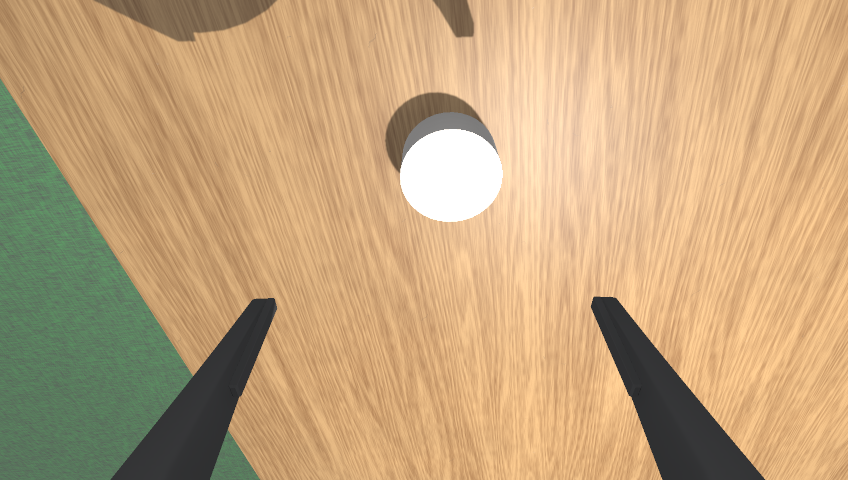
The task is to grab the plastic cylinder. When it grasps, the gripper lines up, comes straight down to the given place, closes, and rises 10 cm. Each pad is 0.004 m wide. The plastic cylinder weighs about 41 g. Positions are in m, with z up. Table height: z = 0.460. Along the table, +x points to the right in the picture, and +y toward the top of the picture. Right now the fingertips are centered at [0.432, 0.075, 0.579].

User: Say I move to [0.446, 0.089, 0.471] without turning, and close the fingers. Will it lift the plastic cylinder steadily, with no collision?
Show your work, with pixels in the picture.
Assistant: Open fingertips: [362, 130] and [559, 128]
Their height above the table: 0.011 m
Way in: clear.
The fingers overlap it by 0.013 m from their tips.
They meet a corner or a slope.
That's too steep for friction to hold.
Answer: No
